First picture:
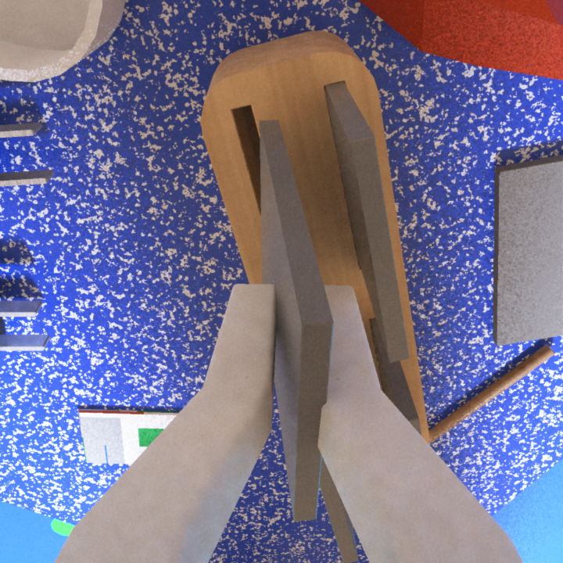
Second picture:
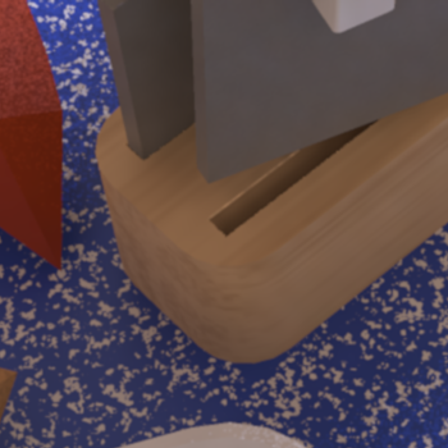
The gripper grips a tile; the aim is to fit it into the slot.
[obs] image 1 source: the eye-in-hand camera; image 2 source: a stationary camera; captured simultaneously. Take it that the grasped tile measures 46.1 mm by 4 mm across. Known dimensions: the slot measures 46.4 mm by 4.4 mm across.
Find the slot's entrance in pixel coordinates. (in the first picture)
(267, 203)

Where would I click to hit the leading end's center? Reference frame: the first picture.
(269, 214)

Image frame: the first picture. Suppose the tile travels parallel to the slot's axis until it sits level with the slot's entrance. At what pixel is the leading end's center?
(269, 208)

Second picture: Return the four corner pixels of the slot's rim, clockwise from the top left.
(208, 219), (418, 58), (436, 73), (226, 235)

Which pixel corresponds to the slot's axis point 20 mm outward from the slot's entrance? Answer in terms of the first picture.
(268, 242)

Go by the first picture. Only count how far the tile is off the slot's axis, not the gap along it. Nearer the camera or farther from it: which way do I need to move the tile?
Nearer the camera.

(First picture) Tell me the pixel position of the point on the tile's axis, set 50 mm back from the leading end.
(298, 372)

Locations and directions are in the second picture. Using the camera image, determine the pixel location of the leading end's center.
(329, 128)

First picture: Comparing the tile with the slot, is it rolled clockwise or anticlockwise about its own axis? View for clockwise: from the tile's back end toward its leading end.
clockwise

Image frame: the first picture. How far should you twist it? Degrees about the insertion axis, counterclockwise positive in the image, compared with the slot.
+13

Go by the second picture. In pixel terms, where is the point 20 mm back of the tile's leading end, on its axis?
(332, 39)

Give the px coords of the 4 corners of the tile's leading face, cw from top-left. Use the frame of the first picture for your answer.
(259, 120), (278, 119), (277, 289), (262, 290)

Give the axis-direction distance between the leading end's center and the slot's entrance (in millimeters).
3.2 mm

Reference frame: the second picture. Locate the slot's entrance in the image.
(324, 145)

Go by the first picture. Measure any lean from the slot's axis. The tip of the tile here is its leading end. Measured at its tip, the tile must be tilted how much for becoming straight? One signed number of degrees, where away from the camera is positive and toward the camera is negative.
+7°

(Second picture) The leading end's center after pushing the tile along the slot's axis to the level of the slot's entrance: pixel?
(330, 139)

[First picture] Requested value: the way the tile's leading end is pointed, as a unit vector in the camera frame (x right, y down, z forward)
[-0.11, -0.62, 0.78]
